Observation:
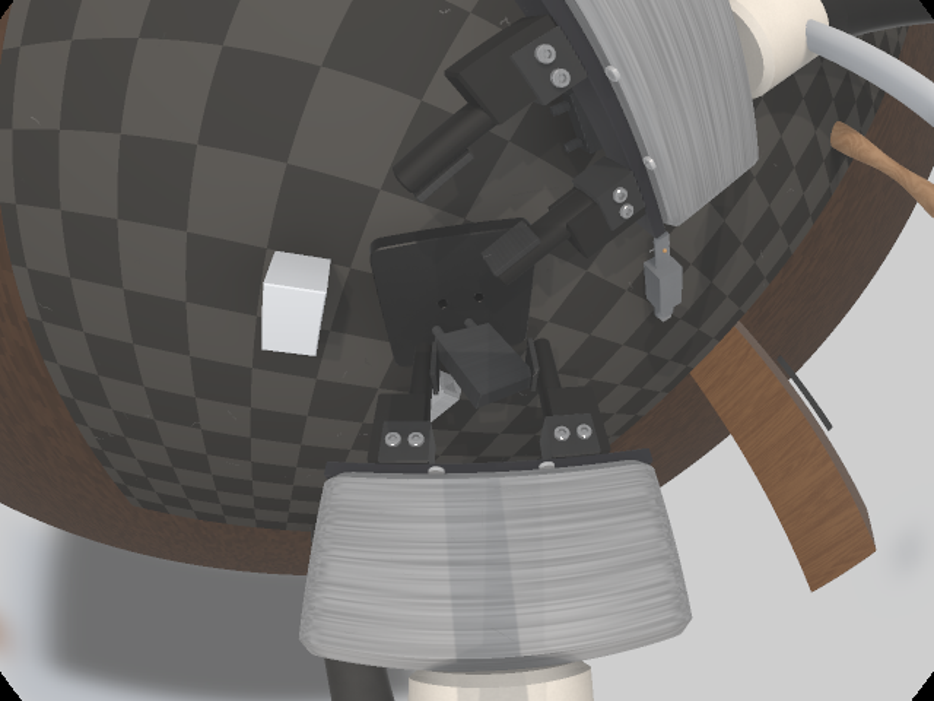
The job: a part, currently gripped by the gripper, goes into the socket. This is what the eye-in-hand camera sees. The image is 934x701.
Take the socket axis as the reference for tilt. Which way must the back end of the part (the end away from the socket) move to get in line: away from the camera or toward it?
Toward it
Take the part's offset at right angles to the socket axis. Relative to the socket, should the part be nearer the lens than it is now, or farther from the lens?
Nearer
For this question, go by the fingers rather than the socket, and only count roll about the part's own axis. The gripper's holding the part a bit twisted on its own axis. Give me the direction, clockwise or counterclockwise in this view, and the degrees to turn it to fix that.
Counterclockwise, 15°
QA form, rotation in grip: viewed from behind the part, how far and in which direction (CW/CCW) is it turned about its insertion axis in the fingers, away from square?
15° CW
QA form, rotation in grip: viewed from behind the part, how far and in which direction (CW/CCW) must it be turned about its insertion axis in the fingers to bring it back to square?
15° CCW
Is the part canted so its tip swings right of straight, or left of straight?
Left
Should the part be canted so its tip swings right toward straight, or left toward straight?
Right
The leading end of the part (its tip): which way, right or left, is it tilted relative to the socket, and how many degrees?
Left, 17°
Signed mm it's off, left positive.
8.0 mm
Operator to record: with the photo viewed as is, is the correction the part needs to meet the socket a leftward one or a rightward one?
Rightward
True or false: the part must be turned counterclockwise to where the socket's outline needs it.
True
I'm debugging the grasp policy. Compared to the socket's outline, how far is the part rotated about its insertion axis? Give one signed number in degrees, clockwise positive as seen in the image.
14°
